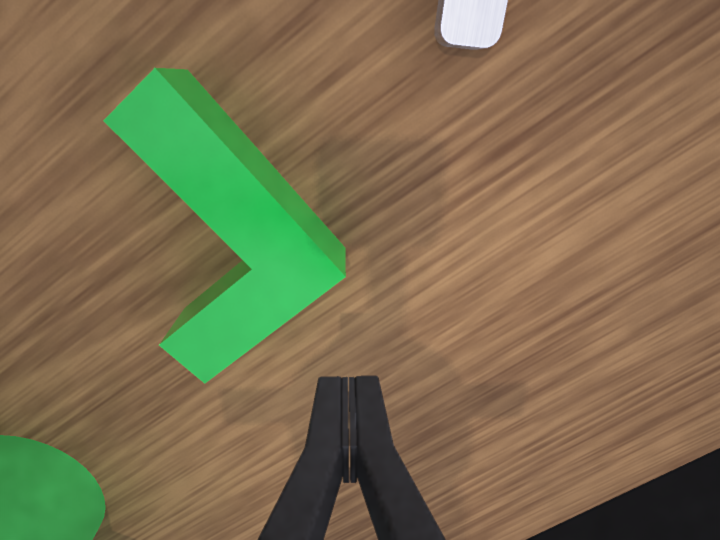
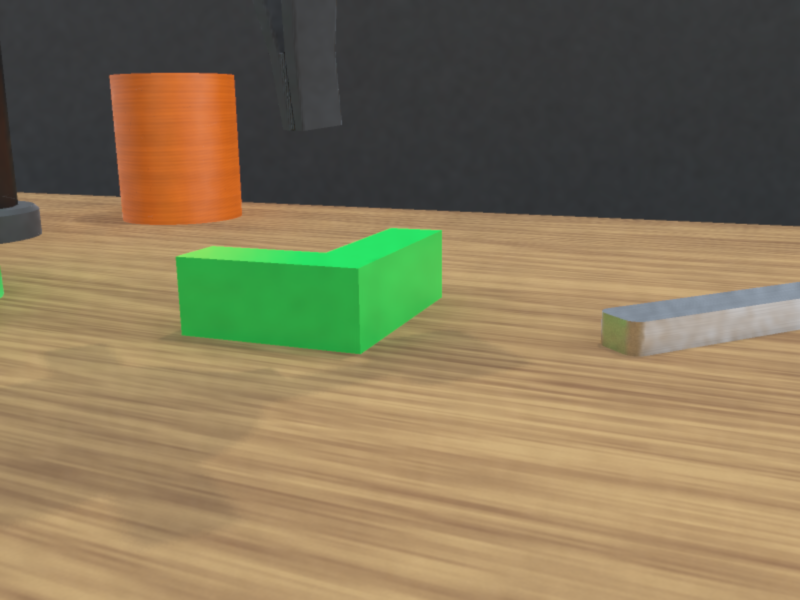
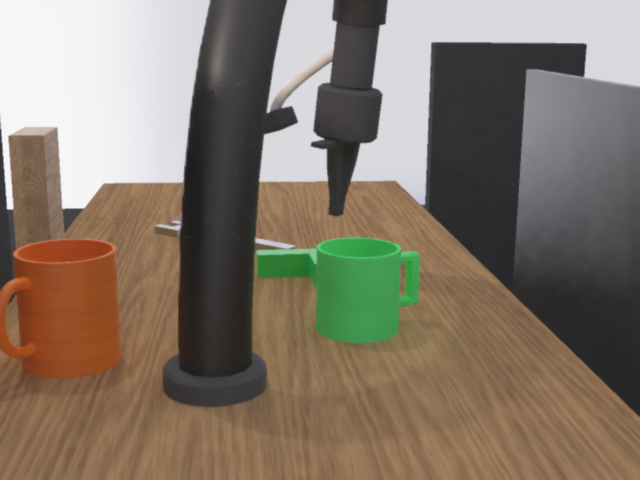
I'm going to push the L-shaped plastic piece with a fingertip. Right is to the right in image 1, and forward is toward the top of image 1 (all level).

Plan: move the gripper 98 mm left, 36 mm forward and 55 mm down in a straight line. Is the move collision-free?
Yes
